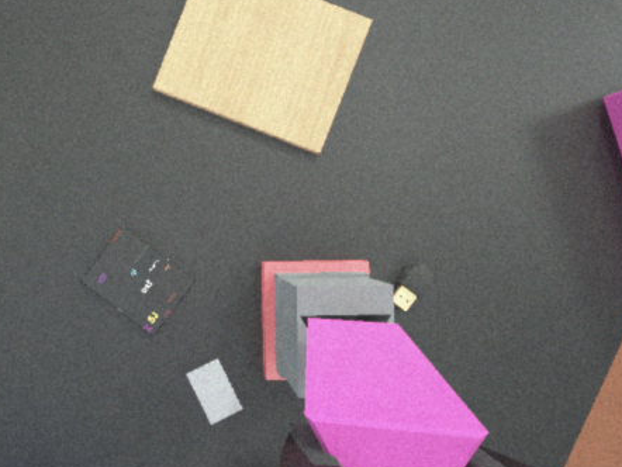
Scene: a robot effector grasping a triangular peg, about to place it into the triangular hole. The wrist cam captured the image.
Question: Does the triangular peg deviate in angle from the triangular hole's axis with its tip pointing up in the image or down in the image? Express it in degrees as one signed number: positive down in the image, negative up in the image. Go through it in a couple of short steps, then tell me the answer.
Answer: Tip at (351, 345)
50 mm back along its center line: (359, 370)
If it were straight, that would be at (385, 370)
The difference has a component of 0.7 px down in the image
At about 2.41 px/mm, that's 0.7 / 2.41 = 0.3 mm
Its rear end leans asin(0.3 / 50) = 0° that way
So: 0

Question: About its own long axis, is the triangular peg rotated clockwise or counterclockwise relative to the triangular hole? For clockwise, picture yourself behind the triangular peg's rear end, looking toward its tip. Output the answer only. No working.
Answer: clockwise

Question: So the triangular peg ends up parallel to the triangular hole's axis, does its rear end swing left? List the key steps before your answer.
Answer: Tip at (351, 345)
50 mm back along its center line: (359, 370)
If it were straight, that would be at (385, 370)
The difference has a component of 25.4 px left
At about 2.41 px/mm, that's 25.4 / 2.41 = 10.5 mm
Its rear end leans asin(10.5 / 50) = 12° that way, so its tip points right
So: no

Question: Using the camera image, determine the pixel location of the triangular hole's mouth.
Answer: (346, 341)

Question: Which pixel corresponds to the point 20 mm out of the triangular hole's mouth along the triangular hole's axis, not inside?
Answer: (357, 349)

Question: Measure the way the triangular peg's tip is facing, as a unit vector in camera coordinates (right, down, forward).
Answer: [0.21, 0.01, 0.98]

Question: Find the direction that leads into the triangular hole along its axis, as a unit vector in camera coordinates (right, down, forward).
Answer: [0.00, 0.01, 1.00]

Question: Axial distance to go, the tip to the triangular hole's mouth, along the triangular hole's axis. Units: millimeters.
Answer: 14.9 mm

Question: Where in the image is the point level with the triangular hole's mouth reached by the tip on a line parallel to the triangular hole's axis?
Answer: (343, 339)
